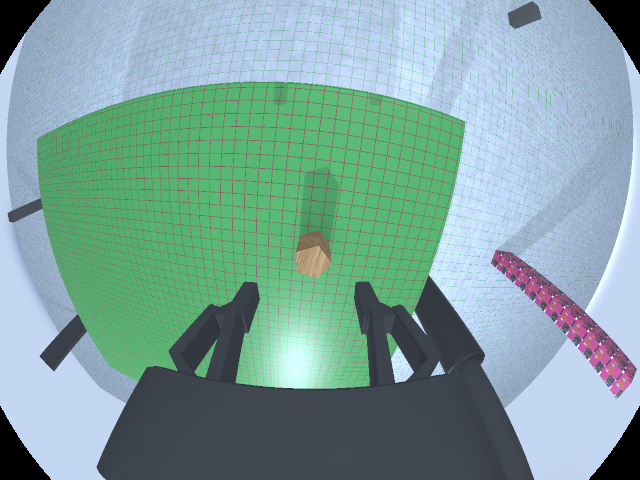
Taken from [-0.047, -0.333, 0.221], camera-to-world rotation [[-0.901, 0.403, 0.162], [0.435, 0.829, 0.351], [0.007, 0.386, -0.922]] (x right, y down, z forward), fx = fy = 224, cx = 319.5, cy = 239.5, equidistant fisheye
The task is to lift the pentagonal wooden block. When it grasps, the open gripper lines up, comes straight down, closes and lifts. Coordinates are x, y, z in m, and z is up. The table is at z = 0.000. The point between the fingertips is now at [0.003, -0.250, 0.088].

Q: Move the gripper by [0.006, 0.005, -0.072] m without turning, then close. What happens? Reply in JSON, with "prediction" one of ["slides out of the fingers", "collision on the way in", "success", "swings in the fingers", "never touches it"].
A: {"prediction": "success"}

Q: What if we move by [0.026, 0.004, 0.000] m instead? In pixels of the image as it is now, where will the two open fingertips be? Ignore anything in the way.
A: [235, 304] and [324, 306]

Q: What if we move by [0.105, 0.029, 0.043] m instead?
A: [178, 374] and [250, 388]
